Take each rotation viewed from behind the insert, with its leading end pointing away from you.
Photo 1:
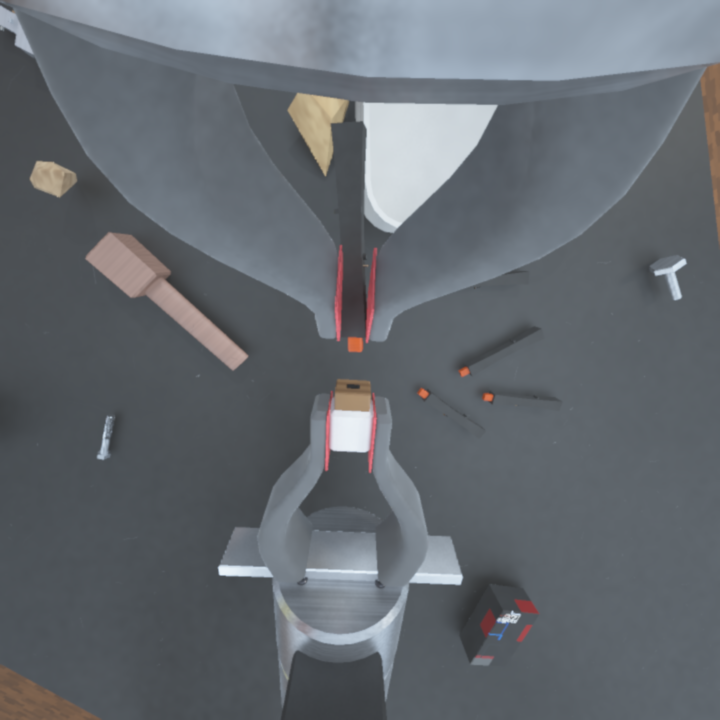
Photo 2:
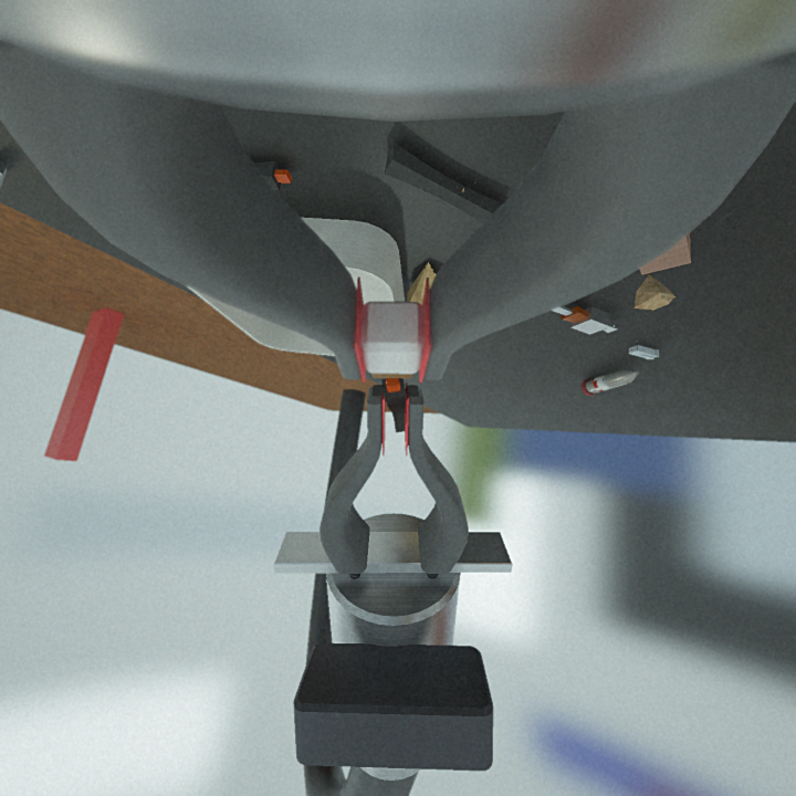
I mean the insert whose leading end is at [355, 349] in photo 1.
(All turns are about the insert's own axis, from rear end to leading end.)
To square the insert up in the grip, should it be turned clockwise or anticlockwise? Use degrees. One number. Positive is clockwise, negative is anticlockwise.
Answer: -8

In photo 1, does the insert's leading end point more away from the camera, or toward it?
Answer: away
